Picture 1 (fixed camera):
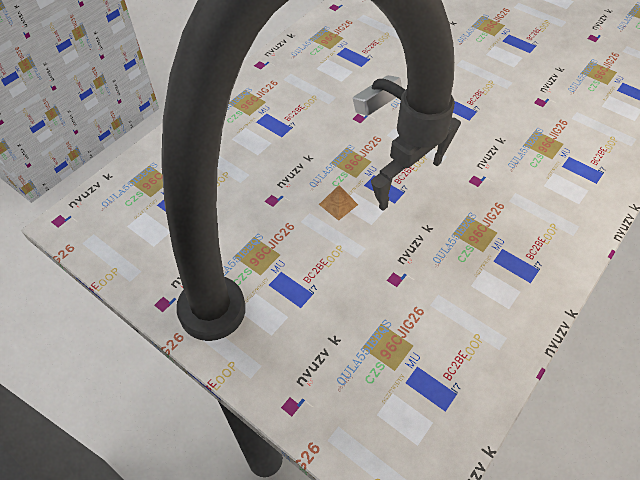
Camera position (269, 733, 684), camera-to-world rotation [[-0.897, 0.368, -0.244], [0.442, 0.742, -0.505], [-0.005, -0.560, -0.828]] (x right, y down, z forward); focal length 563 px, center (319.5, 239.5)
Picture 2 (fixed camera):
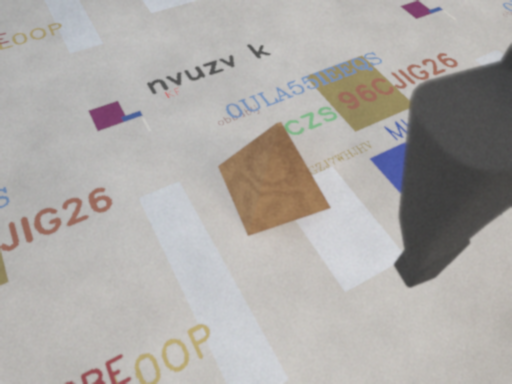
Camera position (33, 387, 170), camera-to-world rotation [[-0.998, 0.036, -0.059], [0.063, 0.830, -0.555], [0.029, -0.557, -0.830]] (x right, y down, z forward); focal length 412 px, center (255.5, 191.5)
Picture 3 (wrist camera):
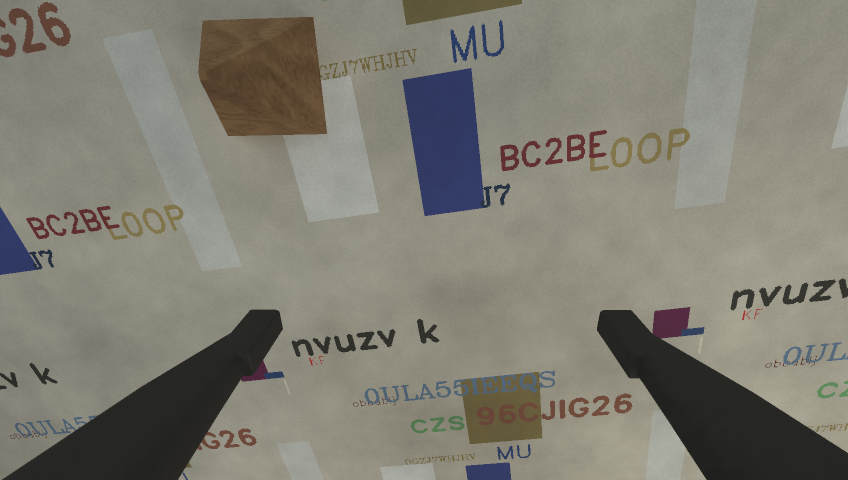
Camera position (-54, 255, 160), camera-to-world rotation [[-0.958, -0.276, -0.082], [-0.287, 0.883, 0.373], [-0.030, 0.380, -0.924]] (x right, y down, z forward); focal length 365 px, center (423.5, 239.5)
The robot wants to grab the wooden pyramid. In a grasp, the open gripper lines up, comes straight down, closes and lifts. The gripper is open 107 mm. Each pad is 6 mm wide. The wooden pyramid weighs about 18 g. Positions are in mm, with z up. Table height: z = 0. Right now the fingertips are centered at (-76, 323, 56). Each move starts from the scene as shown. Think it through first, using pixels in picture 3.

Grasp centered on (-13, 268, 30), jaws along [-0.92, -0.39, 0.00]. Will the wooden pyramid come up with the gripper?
Open fingertips: (155, 112) and (466, 75)
Their height above the table: 30 mm
Way in: clear.
The fingers overlap it by 7 mm from their tips.
Width at the pads: 15 mm
Once gripped, the pads press on it about 25° from head-on.
Weight: about 18 g
Center of mass: (254, 79), 6 mm horizontally from the middle of where it's gripped
The pads can hold that.
Answer: Yes

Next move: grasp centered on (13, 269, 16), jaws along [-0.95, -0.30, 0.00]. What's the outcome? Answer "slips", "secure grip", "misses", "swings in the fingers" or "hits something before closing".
Open fingertips: (108, 78) and (396, 72)
Their height above the table: 16 mm
Way in: clear.
The fingers overlap it by 29 mm from their tips.
Width at the pads: 27 mm
Once gripped, the pads press on it about 25° from head-on.
Weight: about 18 g
Center of mass: (254, 79), 1 mm horizontally from the middle of where it's gripped
The pads can hold that.
Answer: secure grip

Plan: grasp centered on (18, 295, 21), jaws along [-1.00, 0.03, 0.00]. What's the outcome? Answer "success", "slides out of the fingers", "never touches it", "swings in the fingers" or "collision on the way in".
Open fingertips: (75, 92) and (358, 185)
Their height above the table: 21 mm
Way in: clear.
Between the pads: nothing. They close 6 mm to the side of it.
Answer: never touches it

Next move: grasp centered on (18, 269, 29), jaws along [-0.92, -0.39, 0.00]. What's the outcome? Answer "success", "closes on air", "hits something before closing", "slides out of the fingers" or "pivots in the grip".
Open fingertips: (67, 86) and (375, 46)
Their height above the table: 29 mm
Way in: clear.
The fingers overlap it by 16 mm from their tips.
Width at the pads: 16 mm
Once gripped, the pads press on it about 25° from head-on.
Weight: about 18 g
Center of mass: (254, 79), 4 mm horizontally from the middle of where it's gripped
The pads can hold that.
Answer: success

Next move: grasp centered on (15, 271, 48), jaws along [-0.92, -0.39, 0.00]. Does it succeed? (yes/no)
Open fingertips: (18, 96) and (373, 51)
Their height above the table: 48 mm
Way in: clear.
Between the pads: nothing. They close 3 mm short of it.
Answer: no
